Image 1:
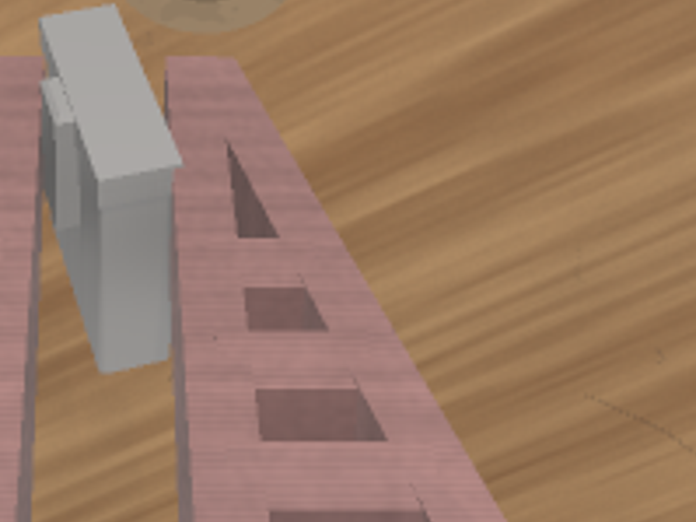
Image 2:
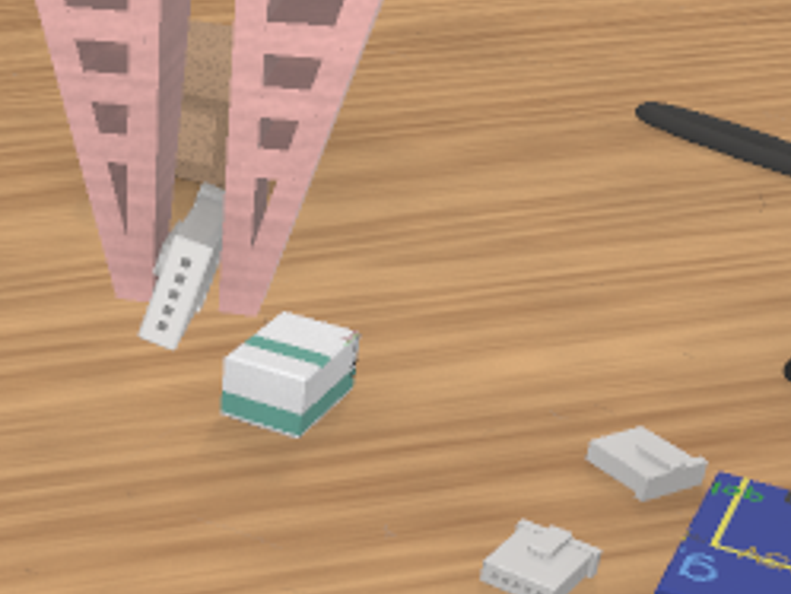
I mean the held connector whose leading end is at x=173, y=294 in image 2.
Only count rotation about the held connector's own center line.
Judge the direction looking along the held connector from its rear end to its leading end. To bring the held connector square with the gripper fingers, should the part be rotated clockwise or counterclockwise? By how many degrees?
clockwise, 15°
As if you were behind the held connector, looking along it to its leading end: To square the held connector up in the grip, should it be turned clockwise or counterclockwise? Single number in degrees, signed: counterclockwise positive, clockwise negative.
-15
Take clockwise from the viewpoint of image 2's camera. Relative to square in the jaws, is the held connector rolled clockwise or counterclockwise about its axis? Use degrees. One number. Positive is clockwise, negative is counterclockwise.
15
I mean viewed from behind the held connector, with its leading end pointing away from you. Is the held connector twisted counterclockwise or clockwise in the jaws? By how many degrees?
counterclockwise, 15°
